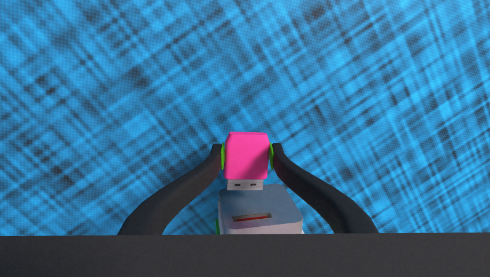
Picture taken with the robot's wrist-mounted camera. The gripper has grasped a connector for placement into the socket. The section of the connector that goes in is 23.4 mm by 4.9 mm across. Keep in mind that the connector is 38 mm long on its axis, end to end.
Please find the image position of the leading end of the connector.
[244, 188]
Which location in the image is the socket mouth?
[252, 217]
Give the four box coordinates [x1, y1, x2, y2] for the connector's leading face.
[226, 186, 262, 190]
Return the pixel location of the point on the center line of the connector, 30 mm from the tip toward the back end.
[247, 145]
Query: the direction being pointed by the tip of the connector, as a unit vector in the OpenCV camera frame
[-0.06, 0.96, 0.27]
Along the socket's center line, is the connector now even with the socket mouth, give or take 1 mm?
No
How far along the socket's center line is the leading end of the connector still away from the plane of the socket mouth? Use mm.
11.3 mm
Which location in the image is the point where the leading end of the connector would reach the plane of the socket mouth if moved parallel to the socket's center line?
[244, 203]
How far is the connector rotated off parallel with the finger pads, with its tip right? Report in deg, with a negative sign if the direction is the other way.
-4.2
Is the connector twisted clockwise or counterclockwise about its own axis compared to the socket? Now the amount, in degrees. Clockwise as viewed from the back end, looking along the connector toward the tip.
Clockwise, 1.3°
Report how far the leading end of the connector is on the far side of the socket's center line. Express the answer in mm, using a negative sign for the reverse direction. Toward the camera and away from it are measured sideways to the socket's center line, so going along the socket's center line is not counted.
15.9
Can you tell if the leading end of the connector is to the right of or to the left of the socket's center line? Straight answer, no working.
Left
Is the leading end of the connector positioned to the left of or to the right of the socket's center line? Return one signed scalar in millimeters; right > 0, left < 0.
-4.8
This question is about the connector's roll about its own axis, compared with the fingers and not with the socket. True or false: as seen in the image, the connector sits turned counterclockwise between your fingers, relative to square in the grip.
True
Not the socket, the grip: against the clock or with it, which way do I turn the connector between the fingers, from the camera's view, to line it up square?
with
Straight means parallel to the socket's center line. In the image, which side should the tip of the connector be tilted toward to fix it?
Right
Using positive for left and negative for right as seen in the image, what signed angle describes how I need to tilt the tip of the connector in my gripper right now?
-4.2°
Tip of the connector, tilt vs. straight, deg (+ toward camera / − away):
3.4°
